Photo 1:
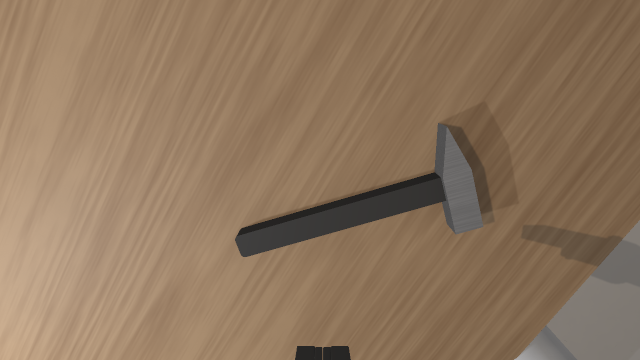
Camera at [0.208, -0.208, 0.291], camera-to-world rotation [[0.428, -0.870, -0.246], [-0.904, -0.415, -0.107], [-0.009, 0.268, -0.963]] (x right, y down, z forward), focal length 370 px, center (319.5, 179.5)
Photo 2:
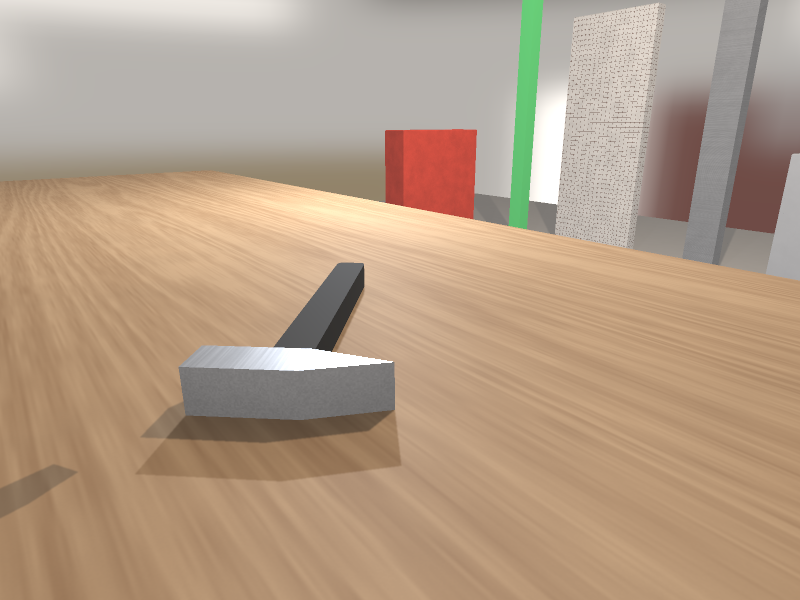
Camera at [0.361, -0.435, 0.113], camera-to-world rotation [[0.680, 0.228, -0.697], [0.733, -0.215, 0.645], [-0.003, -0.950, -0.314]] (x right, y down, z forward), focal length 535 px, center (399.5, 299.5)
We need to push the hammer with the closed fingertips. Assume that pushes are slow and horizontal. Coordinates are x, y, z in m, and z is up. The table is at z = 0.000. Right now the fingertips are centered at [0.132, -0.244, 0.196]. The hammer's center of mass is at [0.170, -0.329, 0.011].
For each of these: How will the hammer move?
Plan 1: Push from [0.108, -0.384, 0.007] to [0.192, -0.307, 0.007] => It slides along with almost no turn.
